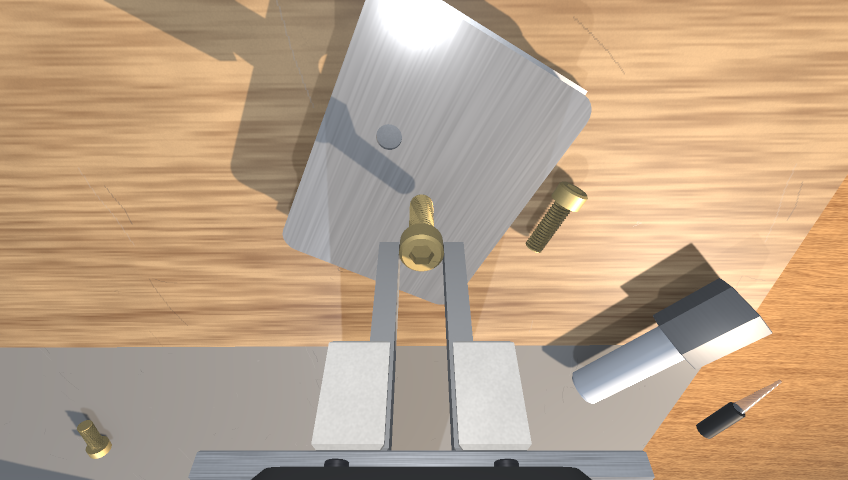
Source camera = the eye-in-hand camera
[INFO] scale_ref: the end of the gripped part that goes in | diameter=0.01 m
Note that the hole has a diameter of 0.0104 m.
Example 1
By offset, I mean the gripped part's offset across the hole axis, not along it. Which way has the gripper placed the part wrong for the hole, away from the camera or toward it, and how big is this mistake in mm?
Away from the camera, 25.0 mm.

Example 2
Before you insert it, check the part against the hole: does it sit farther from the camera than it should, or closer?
Farther

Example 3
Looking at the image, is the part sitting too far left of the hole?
No

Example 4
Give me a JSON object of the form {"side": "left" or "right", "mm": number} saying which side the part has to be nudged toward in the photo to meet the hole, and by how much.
{"side": "left", "mm": 15.9}

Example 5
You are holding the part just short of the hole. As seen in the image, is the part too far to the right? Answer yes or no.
Yes
